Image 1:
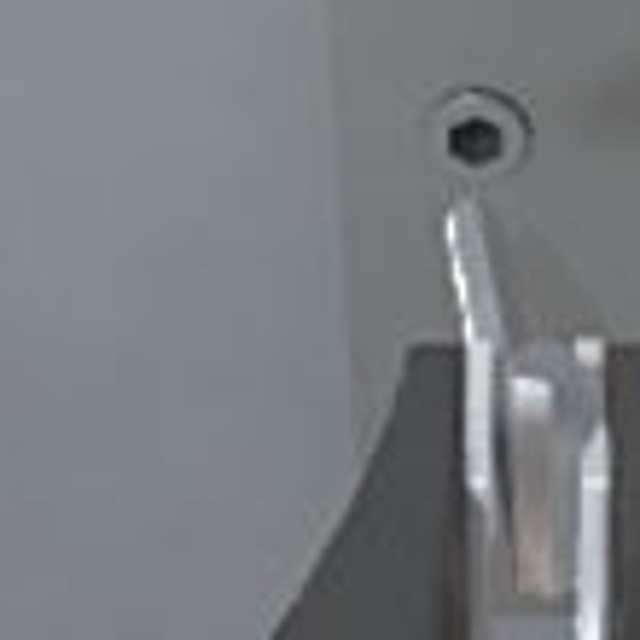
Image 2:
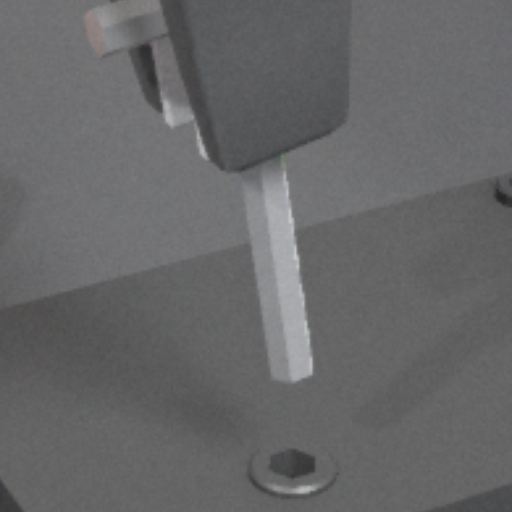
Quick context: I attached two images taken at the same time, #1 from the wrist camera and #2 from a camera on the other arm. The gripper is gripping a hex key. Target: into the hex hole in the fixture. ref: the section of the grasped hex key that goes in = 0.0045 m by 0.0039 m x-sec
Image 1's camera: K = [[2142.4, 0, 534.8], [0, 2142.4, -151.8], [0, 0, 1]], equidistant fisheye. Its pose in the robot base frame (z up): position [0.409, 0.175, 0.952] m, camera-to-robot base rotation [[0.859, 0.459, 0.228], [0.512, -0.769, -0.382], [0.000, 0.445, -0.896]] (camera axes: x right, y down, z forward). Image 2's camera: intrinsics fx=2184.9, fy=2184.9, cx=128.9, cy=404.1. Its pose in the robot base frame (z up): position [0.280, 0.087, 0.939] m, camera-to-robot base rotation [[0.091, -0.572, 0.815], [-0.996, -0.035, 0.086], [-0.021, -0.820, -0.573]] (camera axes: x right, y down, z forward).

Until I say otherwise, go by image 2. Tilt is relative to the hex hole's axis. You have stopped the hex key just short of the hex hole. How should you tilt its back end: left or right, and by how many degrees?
Right, 9°

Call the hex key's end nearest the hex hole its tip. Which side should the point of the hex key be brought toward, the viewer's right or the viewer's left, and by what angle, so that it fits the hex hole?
The viewer's left, 9°

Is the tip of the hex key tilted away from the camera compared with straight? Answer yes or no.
no

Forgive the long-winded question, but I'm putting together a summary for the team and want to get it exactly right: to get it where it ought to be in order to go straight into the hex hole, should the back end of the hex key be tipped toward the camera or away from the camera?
Toward
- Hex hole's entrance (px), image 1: (476, 141)
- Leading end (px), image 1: (473, 219)
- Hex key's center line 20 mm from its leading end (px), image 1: (506, 368)
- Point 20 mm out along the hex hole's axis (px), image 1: (469, 296)
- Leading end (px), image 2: (292, 373)
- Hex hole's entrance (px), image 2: (292, 463)
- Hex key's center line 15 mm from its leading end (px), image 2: (272, 234)
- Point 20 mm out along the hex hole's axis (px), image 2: (297, 292)
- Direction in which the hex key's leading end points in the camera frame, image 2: [0.16, 0.85, 0.50]
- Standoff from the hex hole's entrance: 10.9 mm
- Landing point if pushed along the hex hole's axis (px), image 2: (290, 463)
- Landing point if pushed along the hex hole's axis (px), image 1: (476, 139)
